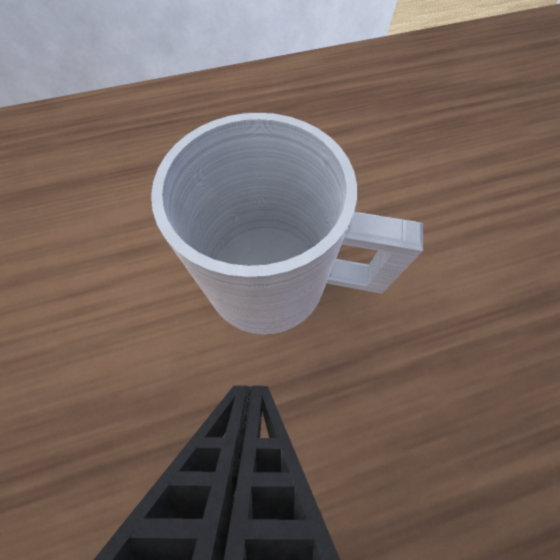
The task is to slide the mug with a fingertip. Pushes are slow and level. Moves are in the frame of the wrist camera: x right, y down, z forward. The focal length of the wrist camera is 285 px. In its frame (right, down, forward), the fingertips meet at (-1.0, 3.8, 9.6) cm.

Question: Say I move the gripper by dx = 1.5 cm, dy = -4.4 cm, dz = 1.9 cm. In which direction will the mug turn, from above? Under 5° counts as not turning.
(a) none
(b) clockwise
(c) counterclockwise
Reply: c
